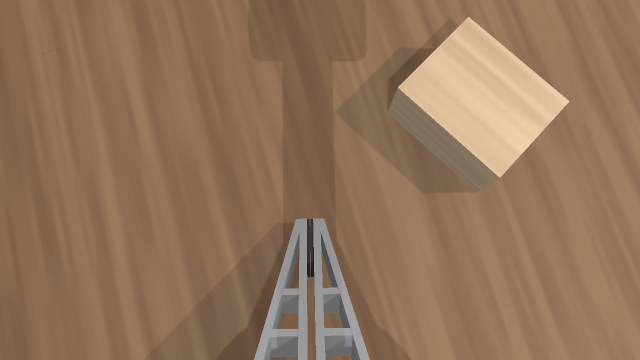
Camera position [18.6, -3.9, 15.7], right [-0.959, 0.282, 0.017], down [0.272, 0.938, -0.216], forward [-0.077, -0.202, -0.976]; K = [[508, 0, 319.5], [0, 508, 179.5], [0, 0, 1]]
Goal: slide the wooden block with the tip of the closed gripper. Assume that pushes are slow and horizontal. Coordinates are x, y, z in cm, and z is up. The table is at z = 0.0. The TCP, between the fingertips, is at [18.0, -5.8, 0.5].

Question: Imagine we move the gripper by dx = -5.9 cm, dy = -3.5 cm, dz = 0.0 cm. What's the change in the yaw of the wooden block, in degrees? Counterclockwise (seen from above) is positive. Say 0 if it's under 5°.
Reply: -37

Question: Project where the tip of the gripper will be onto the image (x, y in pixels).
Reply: [455, 72]

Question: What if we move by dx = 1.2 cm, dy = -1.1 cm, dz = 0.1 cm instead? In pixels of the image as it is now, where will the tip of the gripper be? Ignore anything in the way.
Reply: [262, 202]

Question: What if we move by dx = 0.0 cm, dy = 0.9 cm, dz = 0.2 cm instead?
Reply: [318, 253]

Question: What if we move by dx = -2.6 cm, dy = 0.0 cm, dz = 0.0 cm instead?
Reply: [393, 201]
